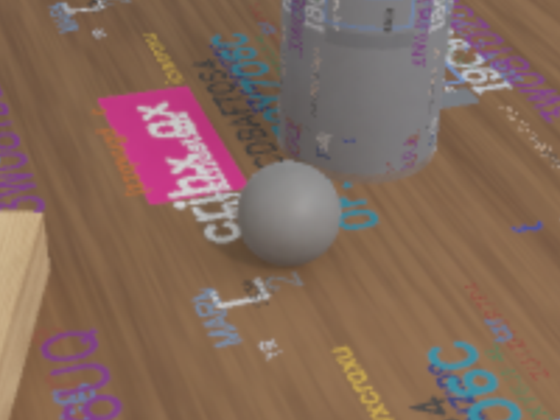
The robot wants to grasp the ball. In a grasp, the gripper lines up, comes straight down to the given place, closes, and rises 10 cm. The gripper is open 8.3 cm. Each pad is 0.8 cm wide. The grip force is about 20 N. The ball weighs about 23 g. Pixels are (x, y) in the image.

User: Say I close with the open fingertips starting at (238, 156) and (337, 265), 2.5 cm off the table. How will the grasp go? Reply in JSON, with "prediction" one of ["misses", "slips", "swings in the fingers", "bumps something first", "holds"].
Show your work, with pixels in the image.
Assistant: Way in: clear.
The fingers overlap it by 1.7 cm from their tips.
Width at the pads: 3.9 cm
Once gripped, the pads press on it about 10° from head-on.
Weight: about 23 g
Center of mass: (288, 214), 0.2 cm horizontally from the middle of where it's gripped
The pads can hold that.
Answer: {"prediction": "holds"}
